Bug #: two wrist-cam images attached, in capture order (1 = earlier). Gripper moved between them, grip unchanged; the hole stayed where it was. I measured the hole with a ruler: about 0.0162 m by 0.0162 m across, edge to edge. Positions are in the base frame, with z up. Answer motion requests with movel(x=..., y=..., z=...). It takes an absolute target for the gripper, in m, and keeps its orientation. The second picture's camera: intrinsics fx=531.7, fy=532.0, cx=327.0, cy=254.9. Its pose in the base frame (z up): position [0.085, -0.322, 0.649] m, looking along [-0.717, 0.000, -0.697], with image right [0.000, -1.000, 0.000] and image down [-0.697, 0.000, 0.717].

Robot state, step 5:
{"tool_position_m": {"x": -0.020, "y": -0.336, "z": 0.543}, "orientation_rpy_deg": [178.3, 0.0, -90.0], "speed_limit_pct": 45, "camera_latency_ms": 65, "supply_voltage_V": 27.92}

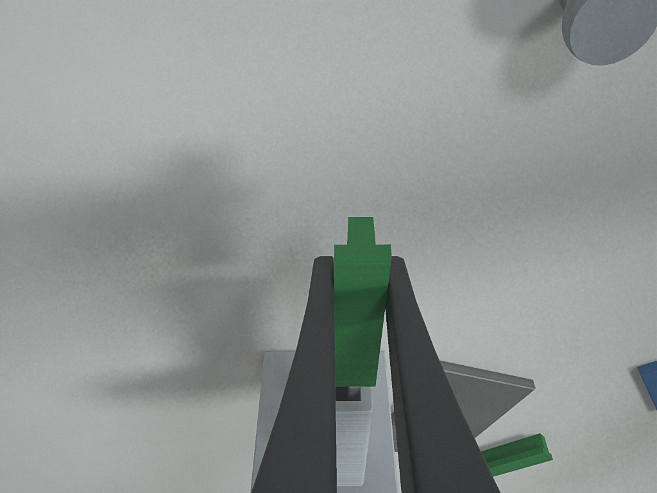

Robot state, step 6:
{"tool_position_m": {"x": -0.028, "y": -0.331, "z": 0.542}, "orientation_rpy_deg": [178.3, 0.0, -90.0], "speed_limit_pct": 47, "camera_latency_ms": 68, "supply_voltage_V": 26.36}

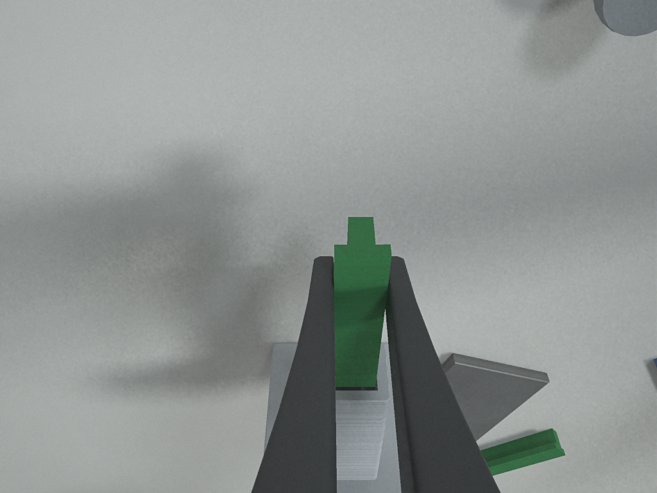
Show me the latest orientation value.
[178.3, 0.0, -90.0]
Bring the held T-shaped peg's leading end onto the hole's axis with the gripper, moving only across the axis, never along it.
movel(x=-0.028, y=-0.331, z=0.541)
